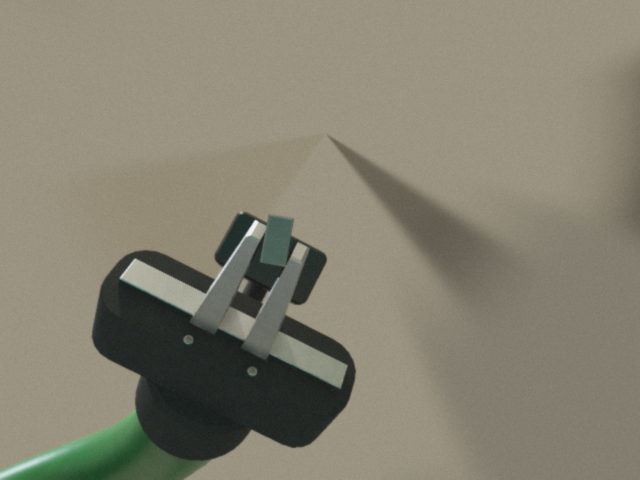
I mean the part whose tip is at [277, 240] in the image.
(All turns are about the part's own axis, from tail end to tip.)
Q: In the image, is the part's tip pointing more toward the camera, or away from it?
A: Toward

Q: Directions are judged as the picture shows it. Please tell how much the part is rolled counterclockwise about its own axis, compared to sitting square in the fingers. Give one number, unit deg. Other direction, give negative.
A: +17
